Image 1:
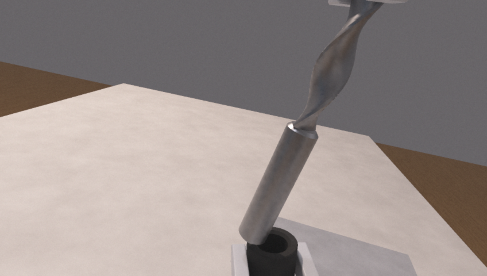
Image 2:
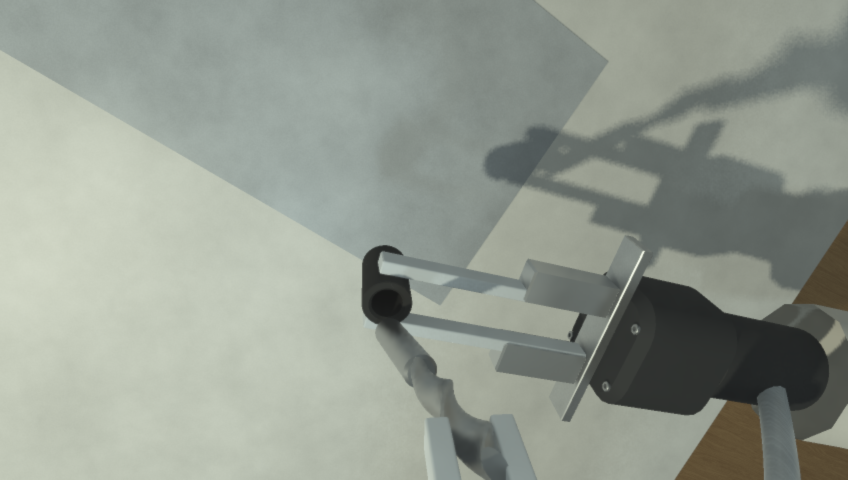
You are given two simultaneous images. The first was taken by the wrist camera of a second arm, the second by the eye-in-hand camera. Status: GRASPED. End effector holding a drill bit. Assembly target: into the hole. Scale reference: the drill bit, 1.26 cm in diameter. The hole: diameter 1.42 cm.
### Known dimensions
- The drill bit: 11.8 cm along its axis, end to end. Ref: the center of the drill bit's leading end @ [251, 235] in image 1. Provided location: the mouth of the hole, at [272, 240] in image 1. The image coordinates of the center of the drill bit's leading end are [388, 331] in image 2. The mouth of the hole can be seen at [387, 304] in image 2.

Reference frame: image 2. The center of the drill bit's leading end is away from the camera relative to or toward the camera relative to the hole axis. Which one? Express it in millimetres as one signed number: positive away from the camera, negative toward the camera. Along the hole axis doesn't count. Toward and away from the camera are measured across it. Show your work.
Image 2: leading end at [388, 331], hole at [387, 304]
Image 1: leading end at [251, 235], hole at [272, 240]
Let g be the gap along the axis, d the offset away from image 2's camera, and s the offset to the right in image 2
s ≈ -0.3 mm
In image 2 it looks 11.8 mm out along the axis: 0.5 g + 0.87 d = 11.8
In image 1 it looks 1.0 mm out along the axis: 0.81 g - 0.31 d - 0.5 s = 1.0
Solving: g = 5.1 mm, d = 10.6 mm
=> 10.6

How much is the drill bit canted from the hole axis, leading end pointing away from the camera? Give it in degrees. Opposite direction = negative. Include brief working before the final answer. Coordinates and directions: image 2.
Leading end at [388, 331]
50 mm back along its center line: [418, 369]
If it were straight, that would be at [393, 406]
The difference has a component of 29.5 px toward the camera
At about 2.24 px/mm, that's 29.5 / 2.24 = 13.2 mm
Its rear end leans asin(13.2 / 50) = 15° that way, so its leading end points away from the camera
=> 15

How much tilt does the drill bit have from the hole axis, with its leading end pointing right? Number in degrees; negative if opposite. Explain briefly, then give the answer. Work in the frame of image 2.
Leading end at [388, 331]
50 mm back along its center line: [418, 369]
If it were straight, that would be at [393, 406]
The difference has a component of 27.4 px right
At about 2.77 px/mm, that's 27.4 / 2.77 = 9.9 mm
Its rear end leans asin(9.9 / 50) = 11° that way, so its leading end points left
=> -11

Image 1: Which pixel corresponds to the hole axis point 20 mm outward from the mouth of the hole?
[275, 201]

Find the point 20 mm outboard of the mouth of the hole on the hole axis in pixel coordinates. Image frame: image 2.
[388, 328]

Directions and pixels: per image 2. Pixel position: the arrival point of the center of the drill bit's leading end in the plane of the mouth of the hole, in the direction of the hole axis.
[388, 324]

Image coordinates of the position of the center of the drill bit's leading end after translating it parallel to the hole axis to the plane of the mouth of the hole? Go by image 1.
[250, 245]

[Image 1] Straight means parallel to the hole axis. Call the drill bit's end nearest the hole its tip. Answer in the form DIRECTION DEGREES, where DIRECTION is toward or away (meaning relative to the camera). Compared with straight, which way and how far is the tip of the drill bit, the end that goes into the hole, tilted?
away 3

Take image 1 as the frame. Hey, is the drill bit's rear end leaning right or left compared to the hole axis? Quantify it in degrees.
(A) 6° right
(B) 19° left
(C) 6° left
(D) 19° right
D

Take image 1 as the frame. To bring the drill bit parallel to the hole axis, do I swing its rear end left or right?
left
